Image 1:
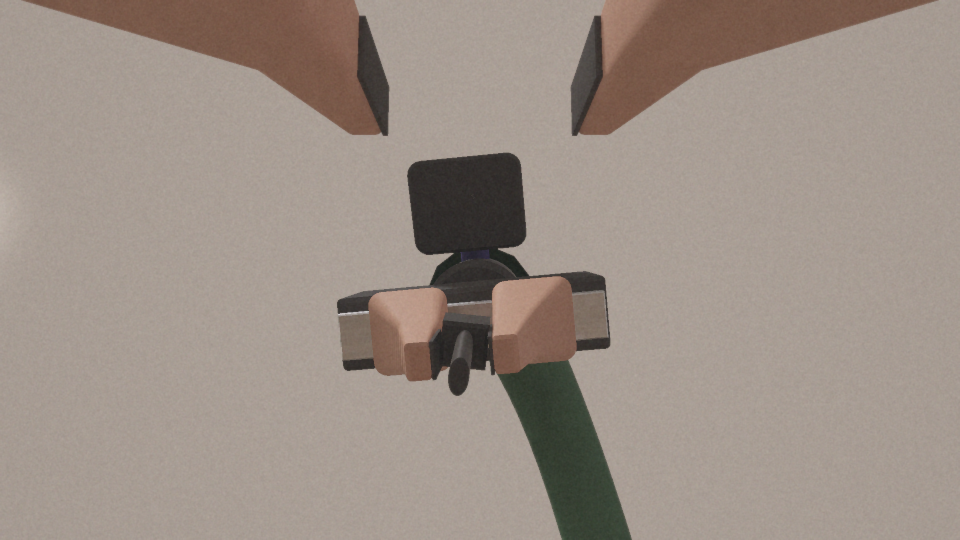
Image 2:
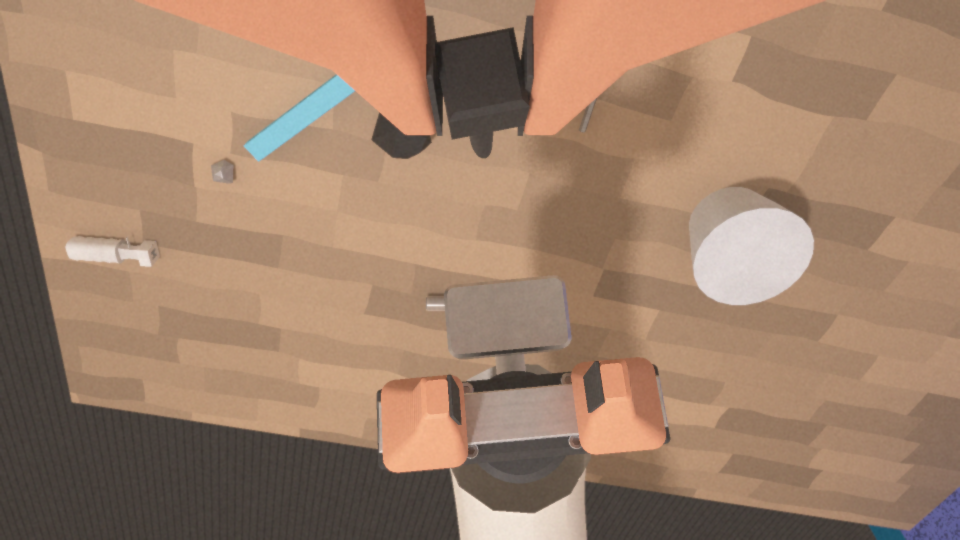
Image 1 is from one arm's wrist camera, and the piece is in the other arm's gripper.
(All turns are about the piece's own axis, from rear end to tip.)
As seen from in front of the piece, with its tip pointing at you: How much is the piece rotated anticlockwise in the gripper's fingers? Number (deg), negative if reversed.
-11.1
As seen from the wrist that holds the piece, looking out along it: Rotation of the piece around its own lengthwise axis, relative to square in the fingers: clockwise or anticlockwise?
Anticlockwise
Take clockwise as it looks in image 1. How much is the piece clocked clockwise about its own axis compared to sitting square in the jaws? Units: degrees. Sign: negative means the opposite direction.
11.1
